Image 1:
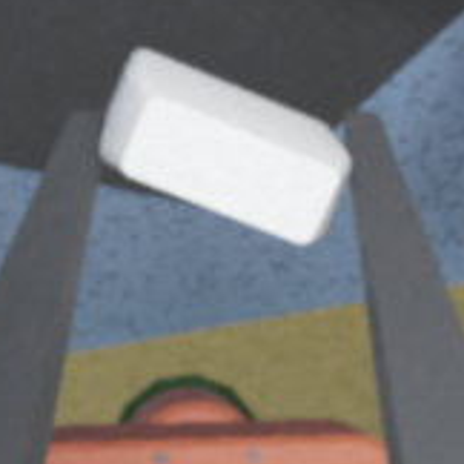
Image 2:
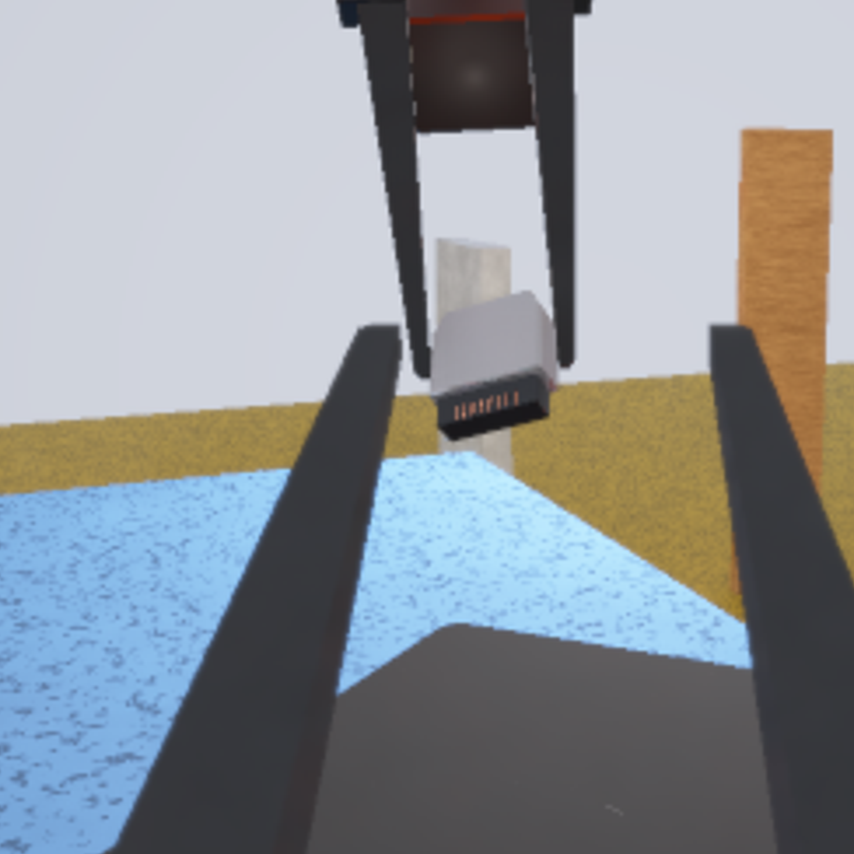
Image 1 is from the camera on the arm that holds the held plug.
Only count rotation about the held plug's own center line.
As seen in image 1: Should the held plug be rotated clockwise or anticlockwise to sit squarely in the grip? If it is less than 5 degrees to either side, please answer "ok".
anticlockwise

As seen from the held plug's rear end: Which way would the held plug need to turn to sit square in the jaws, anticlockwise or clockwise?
anticlockwise

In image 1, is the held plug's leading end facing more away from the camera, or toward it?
away

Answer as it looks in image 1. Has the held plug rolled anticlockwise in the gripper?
no

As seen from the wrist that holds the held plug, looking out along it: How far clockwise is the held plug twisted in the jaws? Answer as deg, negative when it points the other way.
23.7
